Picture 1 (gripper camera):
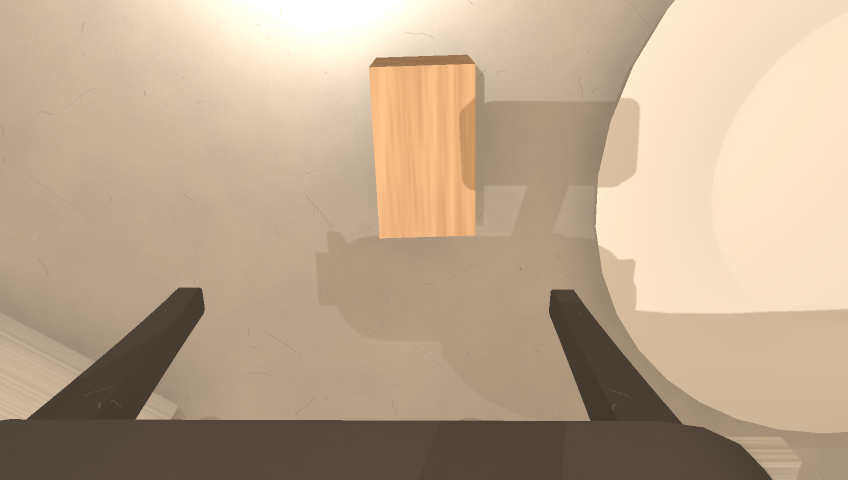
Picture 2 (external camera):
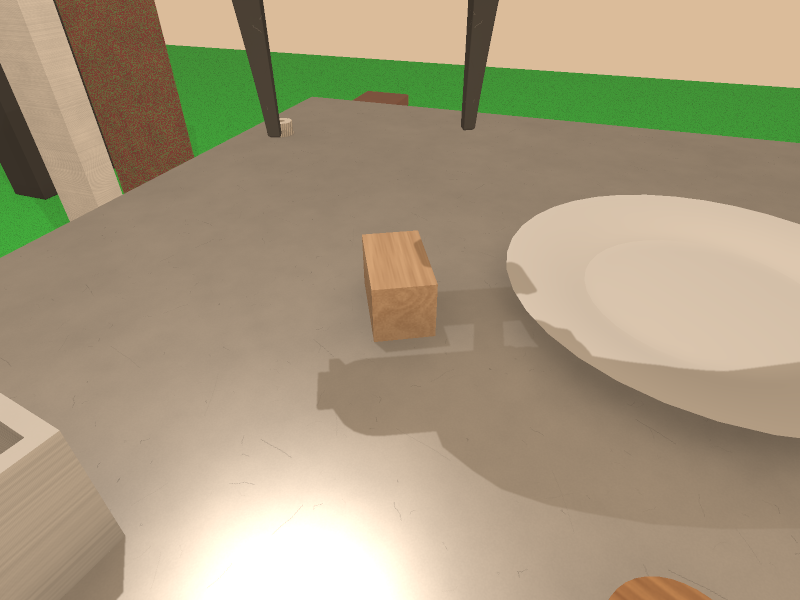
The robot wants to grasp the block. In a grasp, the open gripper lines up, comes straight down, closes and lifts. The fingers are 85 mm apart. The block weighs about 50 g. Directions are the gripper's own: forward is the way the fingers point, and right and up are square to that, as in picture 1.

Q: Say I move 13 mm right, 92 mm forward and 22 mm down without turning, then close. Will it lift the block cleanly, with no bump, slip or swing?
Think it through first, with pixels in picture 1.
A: Open fingertips: (320, 242) and (531, 244)
Their height above the table: 25 mm
Way in: clear.
Between the pads: nothing. They close 3 mm to the side of it.
Answer: No.
